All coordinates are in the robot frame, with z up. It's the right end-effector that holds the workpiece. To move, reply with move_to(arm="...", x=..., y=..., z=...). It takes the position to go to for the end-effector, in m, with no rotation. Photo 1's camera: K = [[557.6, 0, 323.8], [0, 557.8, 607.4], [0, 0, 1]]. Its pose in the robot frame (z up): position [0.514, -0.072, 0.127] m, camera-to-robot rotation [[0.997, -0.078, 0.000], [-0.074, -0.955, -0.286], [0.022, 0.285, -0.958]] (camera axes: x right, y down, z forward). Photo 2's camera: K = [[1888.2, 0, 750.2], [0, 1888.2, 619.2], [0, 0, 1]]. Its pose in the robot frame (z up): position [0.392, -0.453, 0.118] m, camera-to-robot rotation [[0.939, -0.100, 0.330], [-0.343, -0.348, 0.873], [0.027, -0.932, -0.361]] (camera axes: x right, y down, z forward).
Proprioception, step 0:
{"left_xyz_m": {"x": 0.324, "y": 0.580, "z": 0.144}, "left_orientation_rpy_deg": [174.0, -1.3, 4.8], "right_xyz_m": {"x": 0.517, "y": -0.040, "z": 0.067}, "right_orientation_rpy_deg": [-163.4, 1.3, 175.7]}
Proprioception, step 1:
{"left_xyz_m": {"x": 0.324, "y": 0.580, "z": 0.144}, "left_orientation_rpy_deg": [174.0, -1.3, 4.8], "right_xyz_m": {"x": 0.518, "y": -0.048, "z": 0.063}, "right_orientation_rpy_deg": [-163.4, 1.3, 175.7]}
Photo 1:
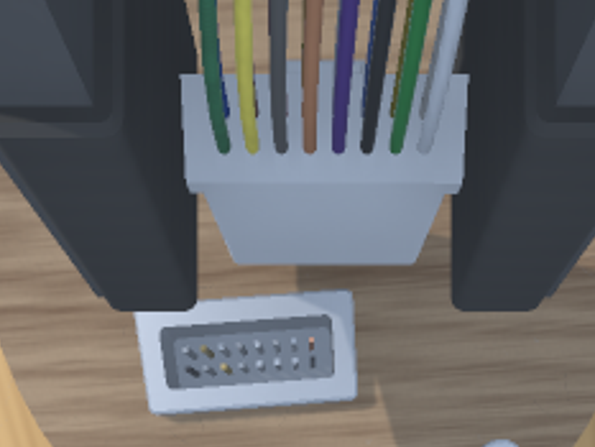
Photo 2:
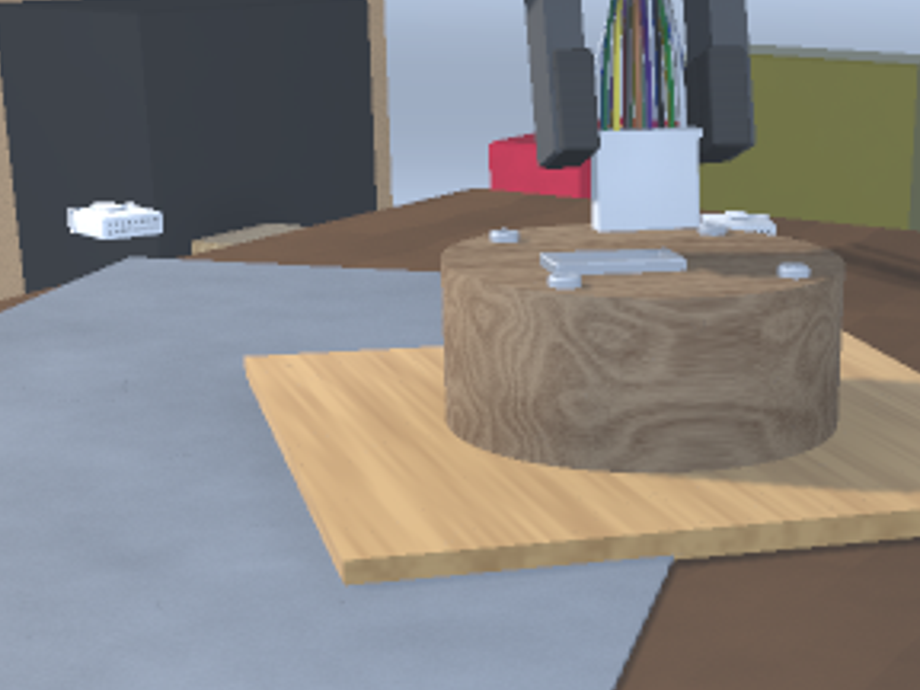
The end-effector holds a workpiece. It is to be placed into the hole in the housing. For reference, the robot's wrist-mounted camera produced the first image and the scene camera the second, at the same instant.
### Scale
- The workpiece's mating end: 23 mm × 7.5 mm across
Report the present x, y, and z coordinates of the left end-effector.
{"x": 0.324, "y": 0.580, "z": 0.144}

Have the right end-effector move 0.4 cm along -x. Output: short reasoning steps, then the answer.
Now at {"x": 0.518, "y": -0.048, "z": 0.063}
Move by {"x": -0.004, "y": 0.000, "z": 0.000}
x: 0.518 - 0.004 = 0.514
y: -0.048 + 0.000 = -0.048
z: 0.063 + 0.000 = 0.063
Answer: move_to(arm="right", x=0.514, y=-0.048, z=0.063)
